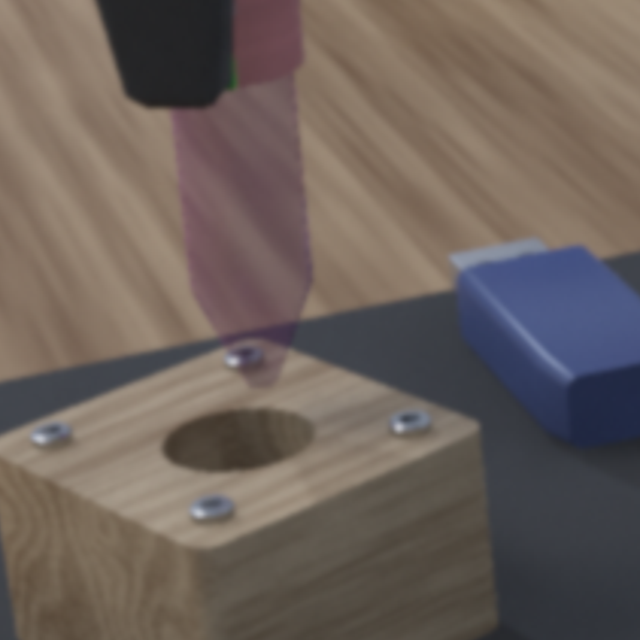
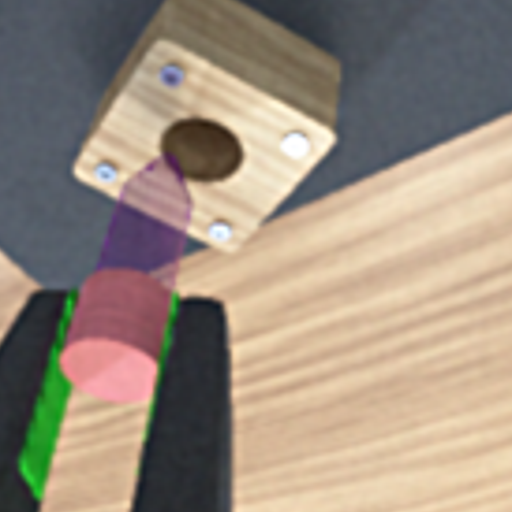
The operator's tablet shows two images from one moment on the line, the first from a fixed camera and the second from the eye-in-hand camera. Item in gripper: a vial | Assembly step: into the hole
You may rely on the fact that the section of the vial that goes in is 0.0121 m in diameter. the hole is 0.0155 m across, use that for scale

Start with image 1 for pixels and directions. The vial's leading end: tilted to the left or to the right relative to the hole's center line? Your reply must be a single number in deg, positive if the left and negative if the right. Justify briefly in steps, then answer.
Leading end at (262, 382)
20 mm back along its center line: (242, 196)
If it were straight, that would be at (239, 194)
The difference has a component of 3.6 px to the right
At about 10.25 px/mm, that's 3.6 / 10.25 = 0.4 mm
Its back end leans asin(0.4 / 20) = 1° that way, so its leading end points to the left
Answer: 1
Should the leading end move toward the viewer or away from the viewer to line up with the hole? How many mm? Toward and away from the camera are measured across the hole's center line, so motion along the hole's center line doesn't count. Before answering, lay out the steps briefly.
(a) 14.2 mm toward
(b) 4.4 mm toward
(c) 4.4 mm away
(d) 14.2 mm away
Image 1: leading end at (262, 382), hole at (238, 439)
Image 2: leading end at (168, 159), hole at (201, 151)
Let g be the gap along the axis, d the offset away from image 1's camera, and s the offset to the right in image 1
s ≈ 3.0 mm
In image 1 it looks 5.4 mm out along the axis: 0.92 g + 0.4 d = 5.4
In image 2 it looks -5.3 mm across the axis (right is positive): -0.79 d - 0.61 s = -5.3
Solving: g = 4.0 mm, d = 4.4 mm
Answer: b
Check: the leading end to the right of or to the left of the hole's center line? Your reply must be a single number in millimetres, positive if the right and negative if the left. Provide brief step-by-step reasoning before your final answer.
Leading end at (262, 382), hole at (238, 439)
Gap along the axis ≈ 3.9 mm
Pushed straight in, it lands at (266, 418)
Its miss has a component of 30.3 px to the right
Scale that way ≈ 10.01 px/mm
Offset = 30.3 / 10.01 = 3.0 mm
Answer: 3.0
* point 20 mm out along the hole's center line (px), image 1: (214, 251)
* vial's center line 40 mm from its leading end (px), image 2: (120, 335)
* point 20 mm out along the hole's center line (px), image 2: (181, 230)
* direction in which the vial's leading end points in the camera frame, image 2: [0.00, -0.56, 0.83]
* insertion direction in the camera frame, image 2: [0.02, -0.58, 0.82]
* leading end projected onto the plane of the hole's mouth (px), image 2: (172, 144)
